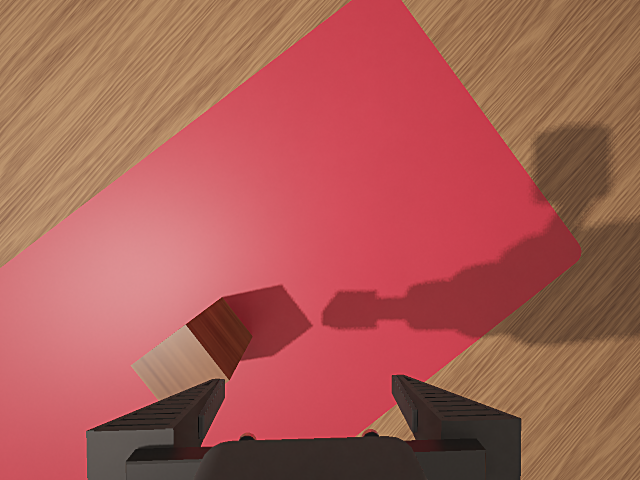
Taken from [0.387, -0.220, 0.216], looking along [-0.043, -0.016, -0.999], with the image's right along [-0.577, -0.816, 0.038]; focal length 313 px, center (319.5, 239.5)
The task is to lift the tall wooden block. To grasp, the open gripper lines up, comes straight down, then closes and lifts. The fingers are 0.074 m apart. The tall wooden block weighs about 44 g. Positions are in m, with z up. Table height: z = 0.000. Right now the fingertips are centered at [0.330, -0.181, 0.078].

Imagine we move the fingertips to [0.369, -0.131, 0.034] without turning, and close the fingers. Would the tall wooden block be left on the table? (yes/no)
no

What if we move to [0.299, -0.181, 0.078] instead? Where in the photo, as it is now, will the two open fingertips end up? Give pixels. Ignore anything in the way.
[267, 444] and [430, 439]

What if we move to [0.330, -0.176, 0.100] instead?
[200, 423] and [396, 418]

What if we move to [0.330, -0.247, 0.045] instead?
[339, 287] and [471, 286]

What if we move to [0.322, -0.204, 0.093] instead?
[277, 389] and [461, 384]

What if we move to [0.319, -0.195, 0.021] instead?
[280, 343] and [397, 341]

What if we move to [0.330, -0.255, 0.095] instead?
[370, 298] and [554, 295]

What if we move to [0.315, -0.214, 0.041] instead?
[306, 342] and [435, 339]
